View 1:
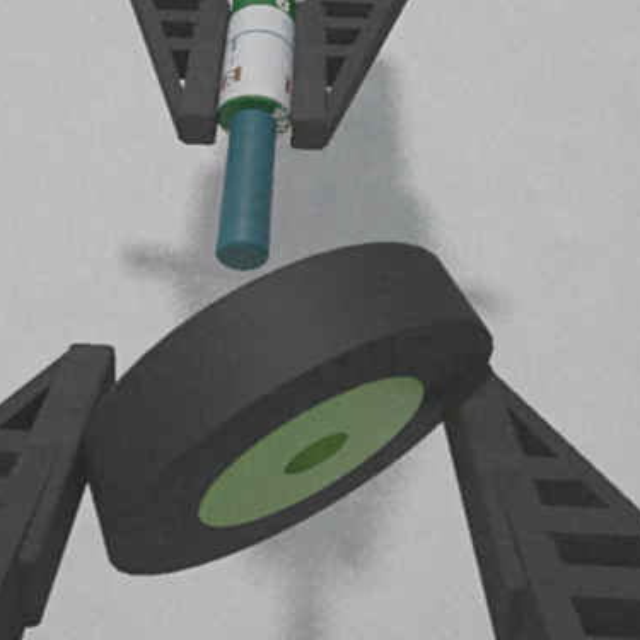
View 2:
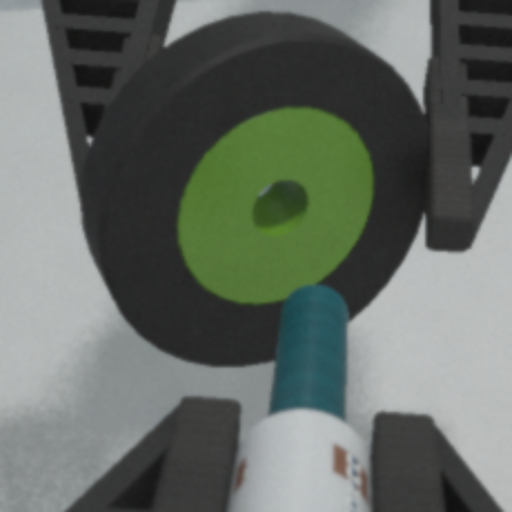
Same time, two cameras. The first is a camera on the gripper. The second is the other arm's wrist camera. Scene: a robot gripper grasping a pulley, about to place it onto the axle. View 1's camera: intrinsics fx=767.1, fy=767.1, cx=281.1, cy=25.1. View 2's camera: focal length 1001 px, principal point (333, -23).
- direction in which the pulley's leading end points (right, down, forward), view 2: [0.45, 0.25, -0.86]
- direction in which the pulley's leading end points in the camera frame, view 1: [-0.43, -0.61, 0.66]
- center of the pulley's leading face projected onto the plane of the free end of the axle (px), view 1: (281, 244)
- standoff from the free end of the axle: 18.7 mm
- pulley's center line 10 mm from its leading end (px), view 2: (254, 178)

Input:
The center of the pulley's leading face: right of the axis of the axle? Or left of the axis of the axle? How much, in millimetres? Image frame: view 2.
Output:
6.4 mm left

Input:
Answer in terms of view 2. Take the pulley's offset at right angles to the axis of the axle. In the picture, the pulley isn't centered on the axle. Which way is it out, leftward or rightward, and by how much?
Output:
Leftward, 6.4 mm

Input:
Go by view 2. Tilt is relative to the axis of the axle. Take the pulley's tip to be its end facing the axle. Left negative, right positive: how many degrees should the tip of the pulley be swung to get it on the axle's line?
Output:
-28.0°

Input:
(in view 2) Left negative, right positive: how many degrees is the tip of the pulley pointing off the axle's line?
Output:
28.0°
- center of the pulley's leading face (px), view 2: (280, 208)
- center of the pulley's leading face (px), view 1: (276, 367)
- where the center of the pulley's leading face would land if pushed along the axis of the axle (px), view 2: (269, 275)
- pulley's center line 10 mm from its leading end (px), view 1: (310, 440)
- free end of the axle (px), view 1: (241, 258)
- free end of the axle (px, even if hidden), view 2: (315, 311)

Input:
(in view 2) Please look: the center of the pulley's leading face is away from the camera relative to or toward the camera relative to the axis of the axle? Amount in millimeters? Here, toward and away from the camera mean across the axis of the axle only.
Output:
4.5 mm toward

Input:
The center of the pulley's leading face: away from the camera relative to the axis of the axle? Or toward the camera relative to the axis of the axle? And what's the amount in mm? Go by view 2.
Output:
4.5 mm toward
